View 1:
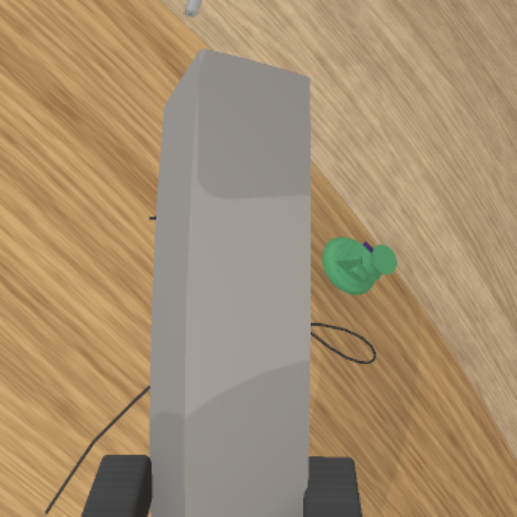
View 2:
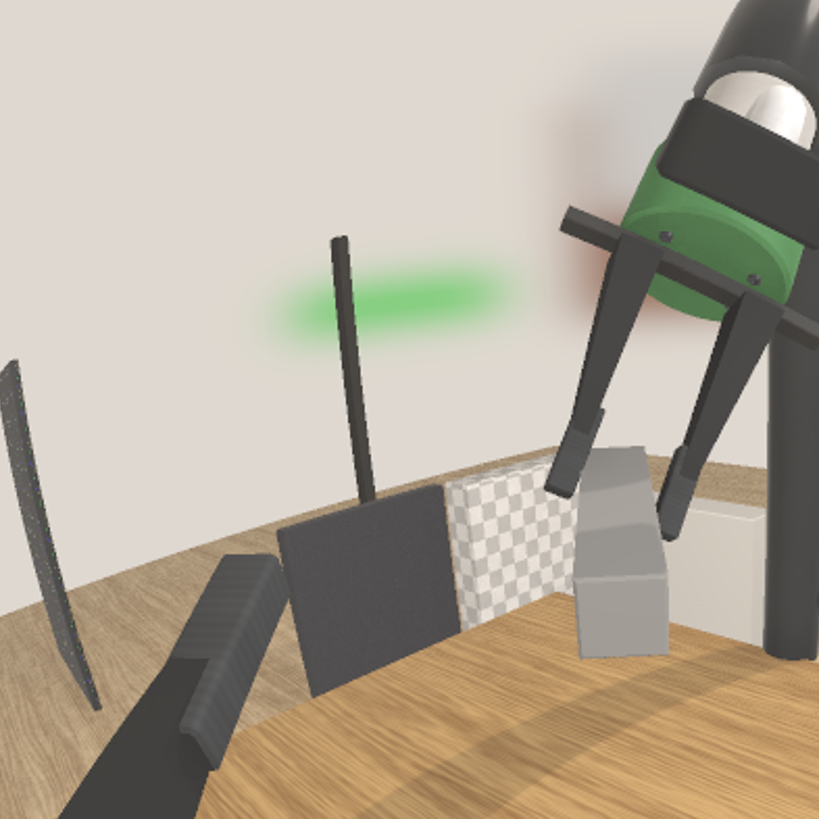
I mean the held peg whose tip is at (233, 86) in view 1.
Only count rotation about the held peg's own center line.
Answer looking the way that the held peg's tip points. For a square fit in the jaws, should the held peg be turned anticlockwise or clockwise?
anticlockwise
